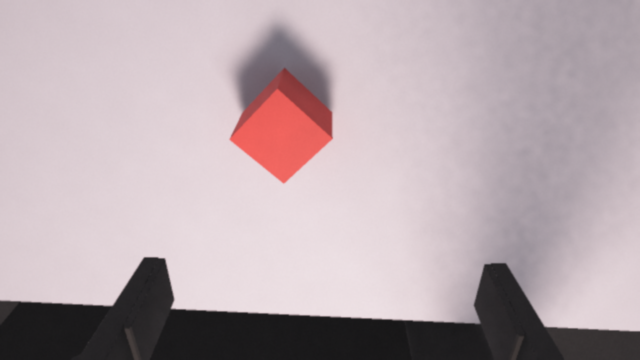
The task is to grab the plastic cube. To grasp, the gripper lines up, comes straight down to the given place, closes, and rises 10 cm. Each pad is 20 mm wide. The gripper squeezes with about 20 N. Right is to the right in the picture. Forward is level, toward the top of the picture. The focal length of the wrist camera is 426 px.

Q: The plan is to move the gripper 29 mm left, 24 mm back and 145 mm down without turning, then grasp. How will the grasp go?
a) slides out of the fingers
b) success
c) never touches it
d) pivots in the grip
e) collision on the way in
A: a
